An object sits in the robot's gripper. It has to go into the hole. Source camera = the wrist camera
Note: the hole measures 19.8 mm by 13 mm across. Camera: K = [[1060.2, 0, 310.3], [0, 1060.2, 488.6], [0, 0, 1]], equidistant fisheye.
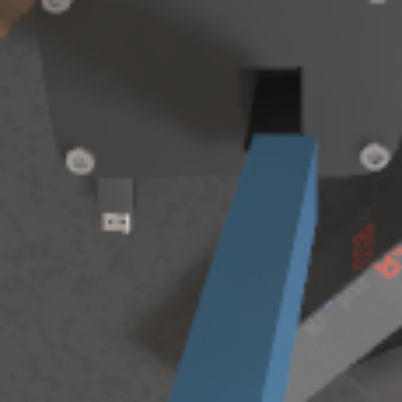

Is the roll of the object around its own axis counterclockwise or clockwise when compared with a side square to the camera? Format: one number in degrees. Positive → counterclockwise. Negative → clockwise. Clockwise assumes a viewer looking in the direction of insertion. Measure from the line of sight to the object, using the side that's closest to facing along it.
13
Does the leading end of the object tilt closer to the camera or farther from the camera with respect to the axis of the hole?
Farther
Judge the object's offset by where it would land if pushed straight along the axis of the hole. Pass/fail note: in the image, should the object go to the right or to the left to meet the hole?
To the left
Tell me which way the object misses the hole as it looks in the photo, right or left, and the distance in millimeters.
Right, 5 millimeters
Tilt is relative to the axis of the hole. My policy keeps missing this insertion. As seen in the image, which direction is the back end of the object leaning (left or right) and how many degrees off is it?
Left, 4 degrees
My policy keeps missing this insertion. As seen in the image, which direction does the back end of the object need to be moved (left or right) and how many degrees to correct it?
Right, 4 degrees
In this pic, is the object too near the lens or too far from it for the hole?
Too far
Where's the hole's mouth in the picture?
x=271, y=110
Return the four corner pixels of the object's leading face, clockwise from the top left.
x=254, y=133, x=316, y=136, x=316, y=220, x=257, y=218
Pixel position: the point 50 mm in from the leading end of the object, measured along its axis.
x=251, y=318
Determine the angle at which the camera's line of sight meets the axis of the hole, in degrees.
25°
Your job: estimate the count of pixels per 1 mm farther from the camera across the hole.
4.3
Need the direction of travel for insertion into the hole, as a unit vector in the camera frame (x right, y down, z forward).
[0.03, -0.71, 0.70]
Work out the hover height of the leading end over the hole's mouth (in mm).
18 mm
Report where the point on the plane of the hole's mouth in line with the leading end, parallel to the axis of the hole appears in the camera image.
x=290, y=137
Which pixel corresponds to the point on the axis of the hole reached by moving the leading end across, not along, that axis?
x=265, y=149
